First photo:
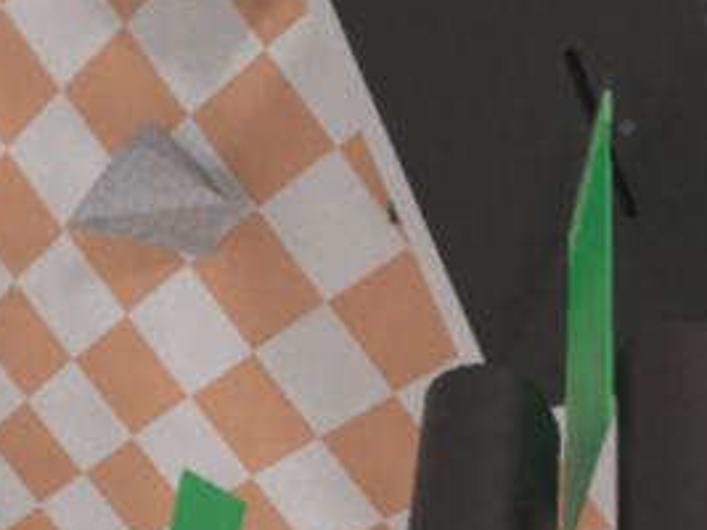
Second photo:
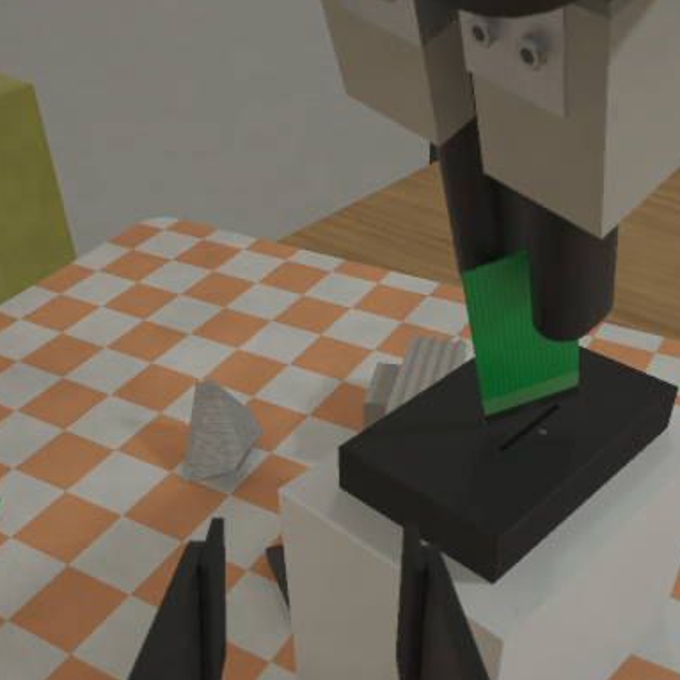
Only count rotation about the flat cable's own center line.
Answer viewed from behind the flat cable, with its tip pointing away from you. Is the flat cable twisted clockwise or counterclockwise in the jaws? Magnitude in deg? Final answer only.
28° clockwise
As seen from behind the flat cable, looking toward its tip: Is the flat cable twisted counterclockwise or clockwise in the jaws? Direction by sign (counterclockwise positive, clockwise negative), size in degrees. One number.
-28
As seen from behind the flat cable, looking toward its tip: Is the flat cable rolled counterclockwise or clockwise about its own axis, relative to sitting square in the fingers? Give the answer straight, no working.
Clockwise
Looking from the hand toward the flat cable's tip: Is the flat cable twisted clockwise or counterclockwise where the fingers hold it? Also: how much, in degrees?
28° clockwise
